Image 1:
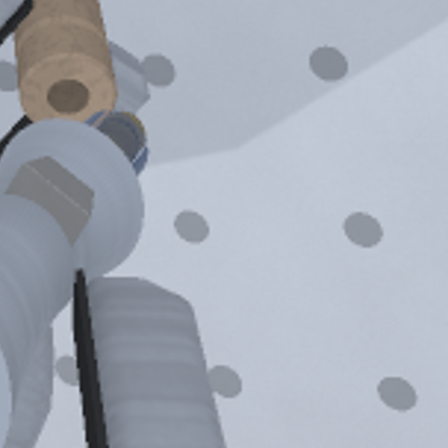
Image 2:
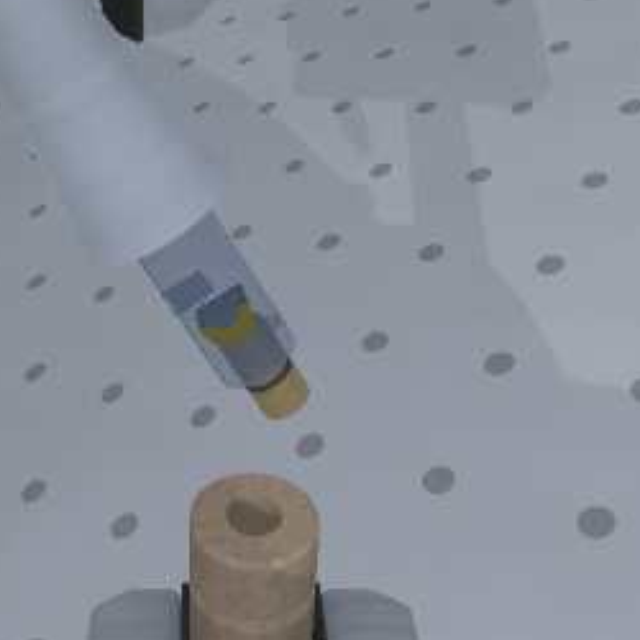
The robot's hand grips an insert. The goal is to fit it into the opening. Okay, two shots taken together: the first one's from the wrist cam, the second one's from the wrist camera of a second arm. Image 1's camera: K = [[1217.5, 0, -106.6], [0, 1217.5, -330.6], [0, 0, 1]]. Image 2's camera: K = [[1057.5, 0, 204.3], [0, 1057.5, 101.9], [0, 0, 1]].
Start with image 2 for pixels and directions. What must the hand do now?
Tilt the insert's rear end 31.7° right, pivoting on its tip. Shift the insert 2.3 mm left and 4.6 mm to the near side. Then push it straight in.
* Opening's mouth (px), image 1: (68, 96)
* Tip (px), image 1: (125, 132)
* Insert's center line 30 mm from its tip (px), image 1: (29, 241)
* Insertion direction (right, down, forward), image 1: [0.04, -0.33, 0.94]
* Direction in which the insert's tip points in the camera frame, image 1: [0.42, 0.06, 0.91]
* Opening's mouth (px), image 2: (254, 515)
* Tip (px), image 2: (287, 401)
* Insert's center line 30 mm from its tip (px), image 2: (84, 101)
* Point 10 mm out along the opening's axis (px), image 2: (257, 414)
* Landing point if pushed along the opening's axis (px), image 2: (284, 476)
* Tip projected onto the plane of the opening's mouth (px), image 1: (114, 82)

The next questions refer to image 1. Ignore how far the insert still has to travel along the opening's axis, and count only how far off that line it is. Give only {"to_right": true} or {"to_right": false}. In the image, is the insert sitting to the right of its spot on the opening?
{"to_right": true}

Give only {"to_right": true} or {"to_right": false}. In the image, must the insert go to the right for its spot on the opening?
{"to_right": false}
